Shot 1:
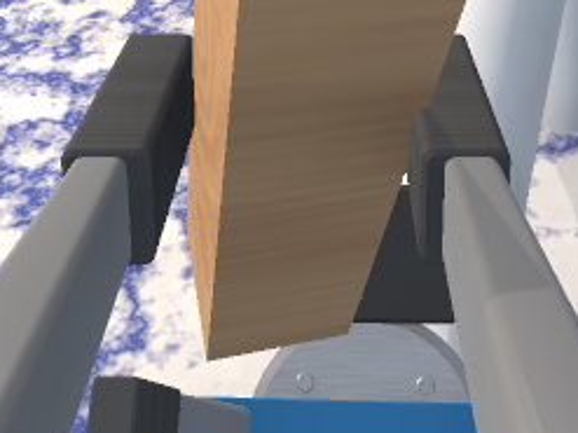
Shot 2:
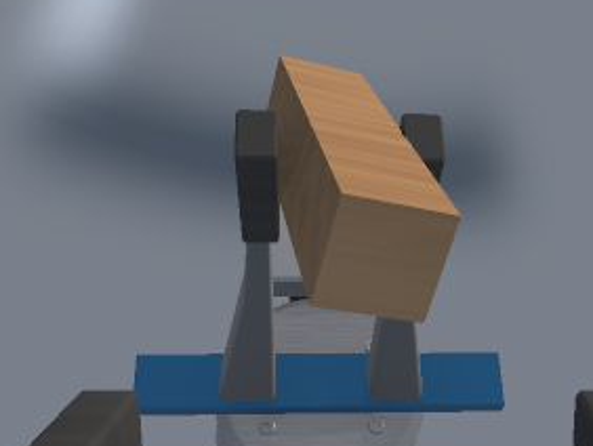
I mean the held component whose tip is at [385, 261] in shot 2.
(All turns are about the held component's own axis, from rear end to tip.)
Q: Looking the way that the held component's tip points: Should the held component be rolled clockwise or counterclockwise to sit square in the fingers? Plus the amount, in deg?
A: Clockwise, 13.4°
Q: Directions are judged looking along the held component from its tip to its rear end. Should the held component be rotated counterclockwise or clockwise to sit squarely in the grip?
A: Counterclockwise
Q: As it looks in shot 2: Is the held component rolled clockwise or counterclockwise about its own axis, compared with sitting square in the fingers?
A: Clockwise
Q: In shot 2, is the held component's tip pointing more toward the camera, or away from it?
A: Toward
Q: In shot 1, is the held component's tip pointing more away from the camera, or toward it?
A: Away
